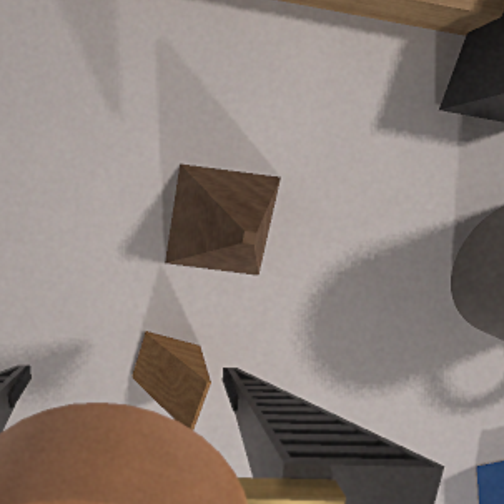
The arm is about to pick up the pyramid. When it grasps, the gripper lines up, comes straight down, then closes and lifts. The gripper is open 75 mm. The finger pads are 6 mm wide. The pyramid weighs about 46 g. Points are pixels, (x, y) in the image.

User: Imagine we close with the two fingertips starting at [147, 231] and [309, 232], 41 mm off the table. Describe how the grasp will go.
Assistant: It's held firmly, and lifts cleanly.
